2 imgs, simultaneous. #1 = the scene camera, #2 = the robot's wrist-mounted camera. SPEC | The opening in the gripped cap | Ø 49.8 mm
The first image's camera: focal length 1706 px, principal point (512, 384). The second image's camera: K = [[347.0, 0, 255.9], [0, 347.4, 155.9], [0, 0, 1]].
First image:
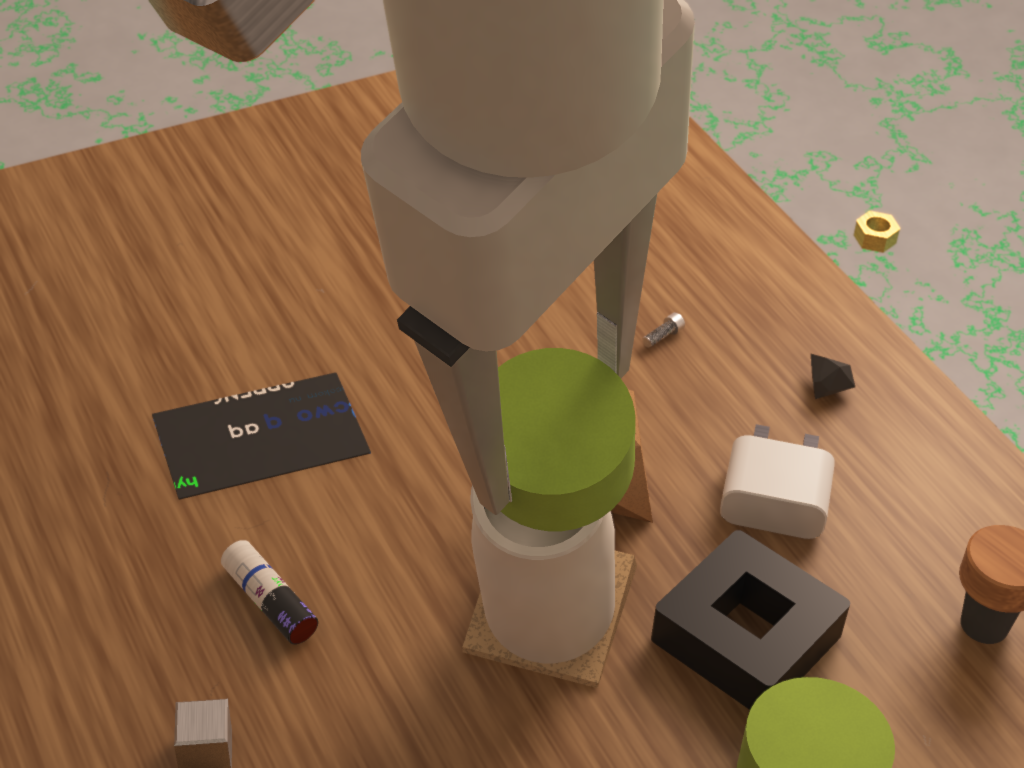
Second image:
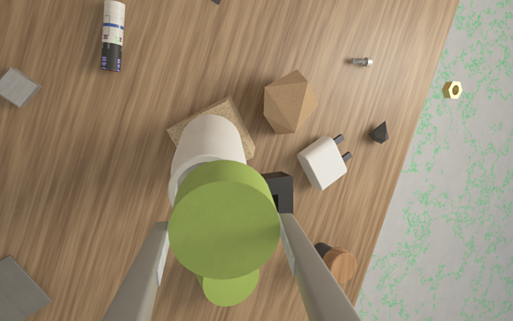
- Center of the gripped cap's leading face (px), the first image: (555, 459)
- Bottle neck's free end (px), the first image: (538, 495)
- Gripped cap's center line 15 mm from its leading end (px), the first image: (554, 439)
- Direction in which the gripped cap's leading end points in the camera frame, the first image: [0.06, 0.47, 0.88]
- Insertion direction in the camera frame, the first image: [0.06, 0.47, 0.88]
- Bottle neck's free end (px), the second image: (208, 192)
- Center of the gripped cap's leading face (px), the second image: (223, 204)
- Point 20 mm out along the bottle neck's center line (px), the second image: (207, 207)
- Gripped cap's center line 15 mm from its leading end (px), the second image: (224, 217)
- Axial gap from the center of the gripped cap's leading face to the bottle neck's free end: 16 mm
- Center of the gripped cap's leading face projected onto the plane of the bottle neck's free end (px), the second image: (223, 193)
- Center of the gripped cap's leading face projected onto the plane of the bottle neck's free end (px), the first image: (557, 478)
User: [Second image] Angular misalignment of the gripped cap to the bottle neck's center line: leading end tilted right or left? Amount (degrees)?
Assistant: 0 degrees
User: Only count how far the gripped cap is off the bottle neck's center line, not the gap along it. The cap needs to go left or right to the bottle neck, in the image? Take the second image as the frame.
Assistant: Left
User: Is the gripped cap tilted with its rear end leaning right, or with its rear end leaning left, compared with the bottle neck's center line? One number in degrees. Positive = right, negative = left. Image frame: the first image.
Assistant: 0
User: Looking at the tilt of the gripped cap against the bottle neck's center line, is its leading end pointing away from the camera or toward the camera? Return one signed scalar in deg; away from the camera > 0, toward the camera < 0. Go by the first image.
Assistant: 0
